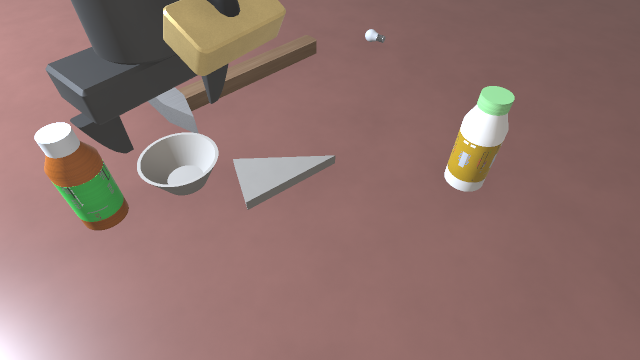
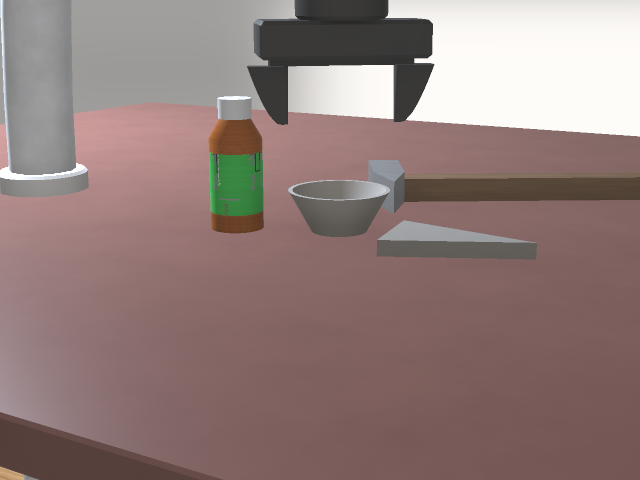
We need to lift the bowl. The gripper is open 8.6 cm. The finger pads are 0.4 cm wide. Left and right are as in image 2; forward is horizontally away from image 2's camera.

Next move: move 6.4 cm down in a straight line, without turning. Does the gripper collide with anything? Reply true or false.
false
